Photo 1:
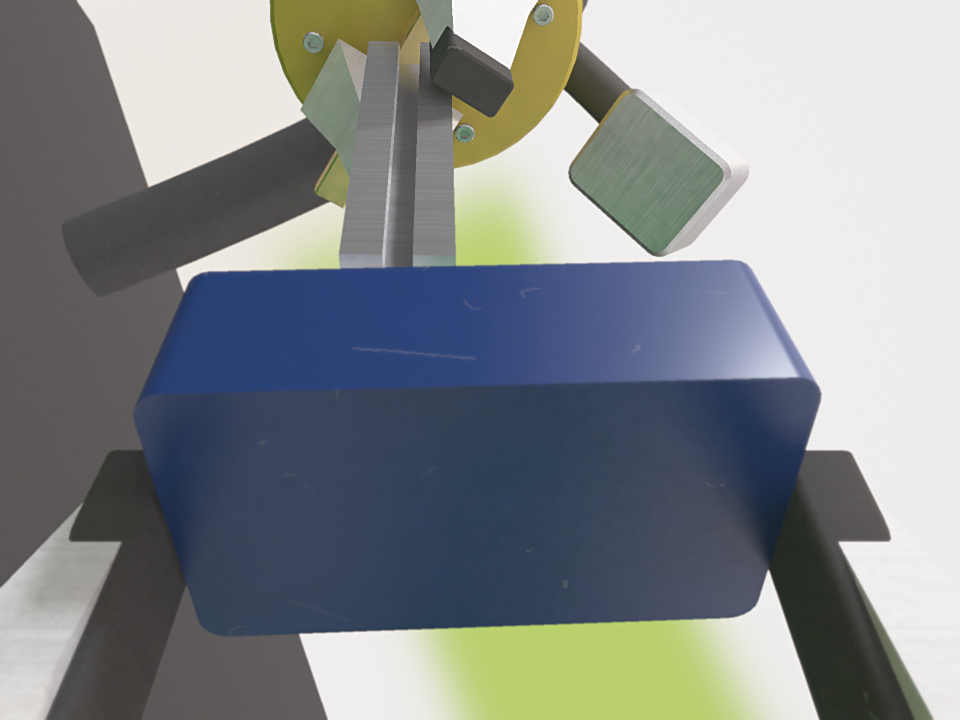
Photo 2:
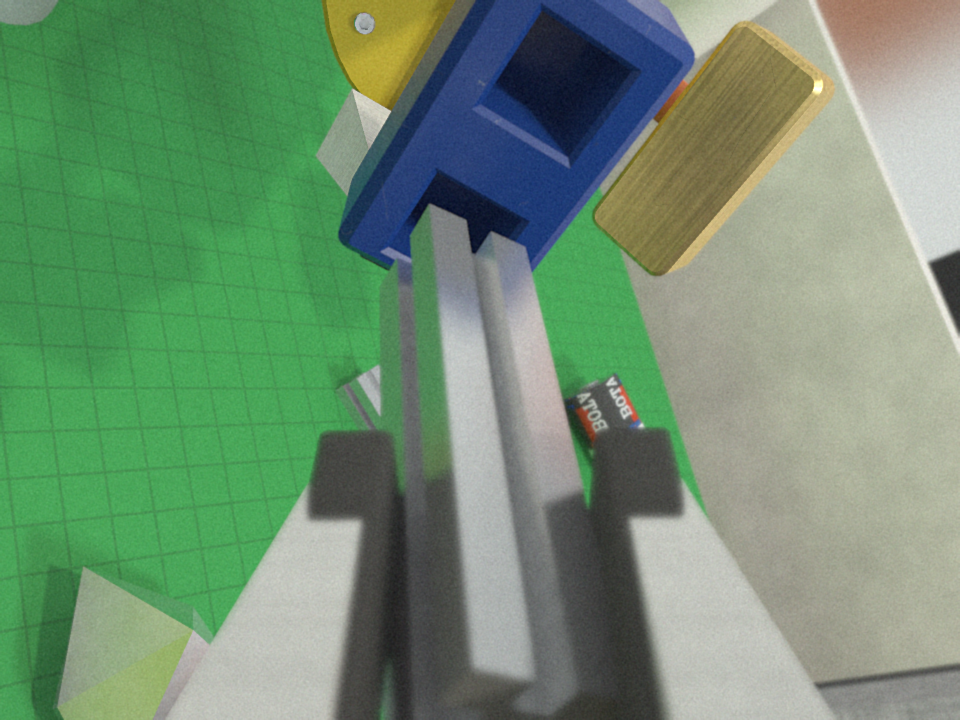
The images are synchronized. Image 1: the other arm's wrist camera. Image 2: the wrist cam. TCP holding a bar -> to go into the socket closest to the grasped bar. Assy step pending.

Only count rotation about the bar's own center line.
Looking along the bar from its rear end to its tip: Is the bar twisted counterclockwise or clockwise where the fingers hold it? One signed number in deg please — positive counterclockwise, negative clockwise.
-31
